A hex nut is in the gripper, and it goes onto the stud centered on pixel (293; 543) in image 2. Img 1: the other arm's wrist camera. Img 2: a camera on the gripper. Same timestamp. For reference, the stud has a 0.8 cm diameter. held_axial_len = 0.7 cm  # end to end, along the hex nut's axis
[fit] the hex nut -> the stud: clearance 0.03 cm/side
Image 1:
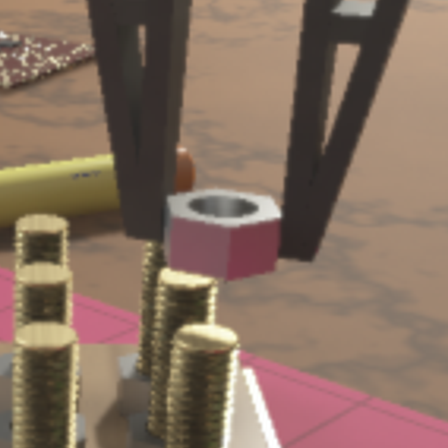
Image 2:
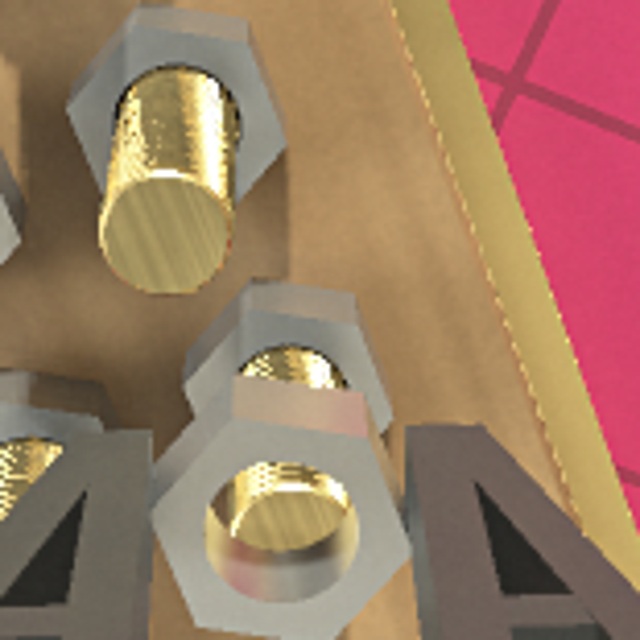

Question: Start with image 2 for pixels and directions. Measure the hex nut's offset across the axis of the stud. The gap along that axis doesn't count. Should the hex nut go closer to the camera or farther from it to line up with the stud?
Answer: Farther

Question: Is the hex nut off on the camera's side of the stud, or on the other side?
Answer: the camera's side

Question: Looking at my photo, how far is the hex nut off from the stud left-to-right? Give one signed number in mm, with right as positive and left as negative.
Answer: -0.7 mm

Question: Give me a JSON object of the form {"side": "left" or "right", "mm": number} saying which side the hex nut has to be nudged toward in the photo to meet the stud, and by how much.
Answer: {"side": "right", "mm": 0.7}
